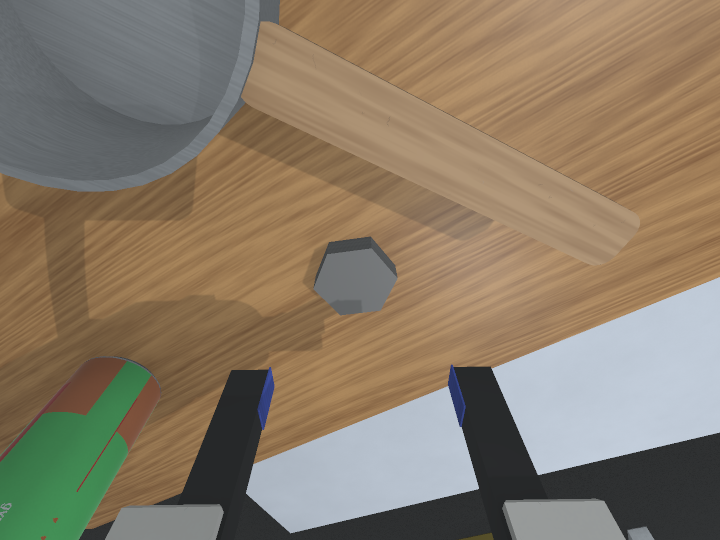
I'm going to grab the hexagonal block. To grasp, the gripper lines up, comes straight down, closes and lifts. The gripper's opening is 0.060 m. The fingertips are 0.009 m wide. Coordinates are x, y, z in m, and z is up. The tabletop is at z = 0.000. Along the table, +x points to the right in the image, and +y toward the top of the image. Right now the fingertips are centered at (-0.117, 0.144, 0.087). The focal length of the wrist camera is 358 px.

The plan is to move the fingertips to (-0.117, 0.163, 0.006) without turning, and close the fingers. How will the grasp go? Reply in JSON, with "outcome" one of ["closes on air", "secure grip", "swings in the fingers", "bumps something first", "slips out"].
{"outcome": "closes on air"}

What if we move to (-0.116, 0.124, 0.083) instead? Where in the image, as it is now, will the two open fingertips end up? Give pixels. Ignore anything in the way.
(283, 407) and (442, 405)

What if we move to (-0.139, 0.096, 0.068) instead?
(246, 420) and (378, 418)

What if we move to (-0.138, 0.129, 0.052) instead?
(244, 343) and (378, 341)

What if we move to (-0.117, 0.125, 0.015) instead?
(304, 301) and (415, 299)
